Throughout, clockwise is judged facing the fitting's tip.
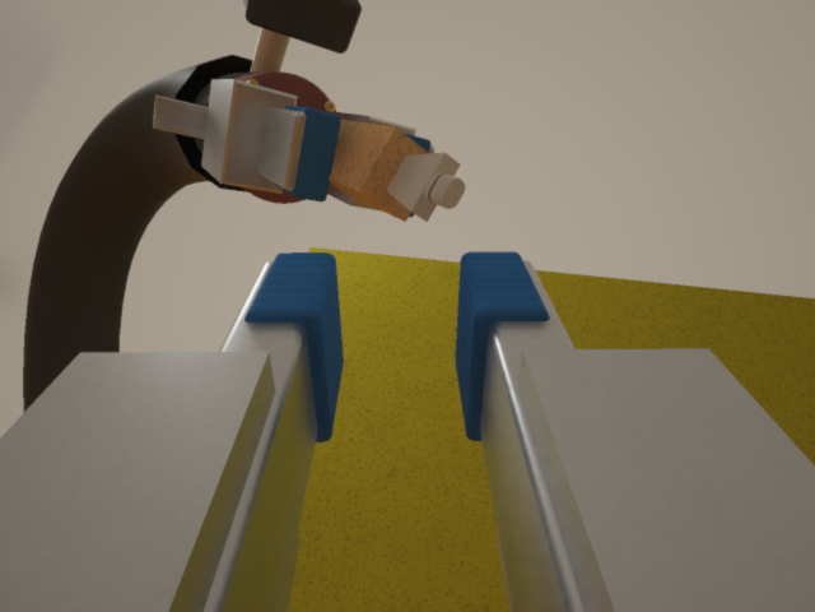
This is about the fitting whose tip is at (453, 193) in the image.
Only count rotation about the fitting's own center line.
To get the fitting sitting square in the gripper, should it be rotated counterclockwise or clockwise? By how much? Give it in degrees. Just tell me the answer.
20° counterclockwise
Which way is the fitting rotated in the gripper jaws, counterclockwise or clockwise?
Clockwise
